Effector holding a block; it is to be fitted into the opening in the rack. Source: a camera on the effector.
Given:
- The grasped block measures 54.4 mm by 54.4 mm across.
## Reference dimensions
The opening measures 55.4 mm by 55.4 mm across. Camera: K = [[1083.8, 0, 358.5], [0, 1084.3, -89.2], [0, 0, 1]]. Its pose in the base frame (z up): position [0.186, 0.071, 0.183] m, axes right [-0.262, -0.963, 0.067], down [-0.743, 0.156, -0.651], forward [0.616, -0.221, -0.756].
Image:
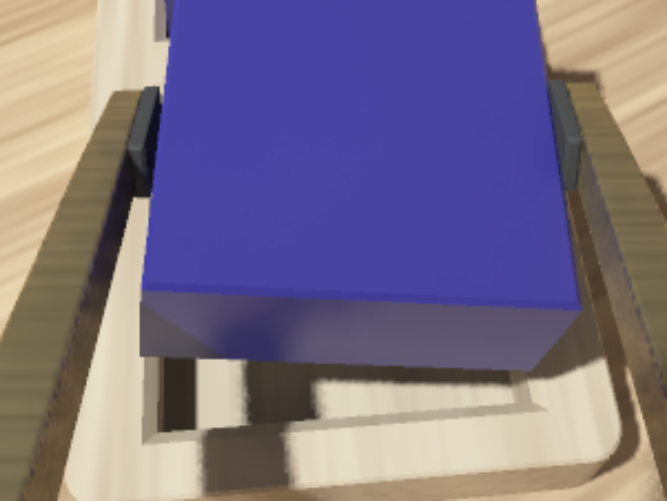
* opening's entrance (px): (333, 232)
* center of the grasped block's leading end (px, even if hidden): (338, 183)
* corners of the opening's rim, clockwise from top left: (163, 92), (472, 77), (534, 397), (156, 428)
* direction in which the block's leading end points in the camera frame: [-0.16, 0.64, 0.75]
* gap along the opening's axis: 13.1 mm
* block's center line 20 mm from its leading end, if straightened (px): (346, 117)
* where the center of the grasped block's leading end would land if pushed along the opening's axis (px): (334, 220)
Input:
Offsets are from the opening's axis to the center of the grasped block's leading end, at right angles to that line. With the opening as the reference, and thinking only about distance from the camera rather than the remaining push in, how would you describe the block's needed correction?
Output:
Closer to the camera
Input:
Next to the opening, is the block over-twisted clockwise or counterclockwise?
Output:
clockwise
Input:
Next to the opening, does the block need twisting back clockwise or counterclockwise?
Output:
counterclockwise
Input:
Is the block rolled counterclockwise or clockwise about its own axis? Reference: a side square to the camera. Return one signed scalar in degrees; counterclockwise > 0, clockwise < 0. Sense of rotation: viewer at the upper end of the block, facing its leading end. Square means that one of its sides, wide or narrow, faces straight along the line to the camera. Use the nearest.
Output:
16
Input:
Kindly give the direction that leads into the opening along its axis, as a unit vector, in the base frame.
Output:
[0.00, 0.00, -1.00]
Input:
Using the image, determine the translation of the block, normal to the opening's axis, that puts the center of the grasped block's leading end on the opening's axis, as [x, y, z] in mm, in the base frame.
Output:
[-1.9, 0.6, 0.0]
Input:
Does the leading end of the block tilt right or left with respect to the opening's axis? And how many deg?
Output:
left, 5°
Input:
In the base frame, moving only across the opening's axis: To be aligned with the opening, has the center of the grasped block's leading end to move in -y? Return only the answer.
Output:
no
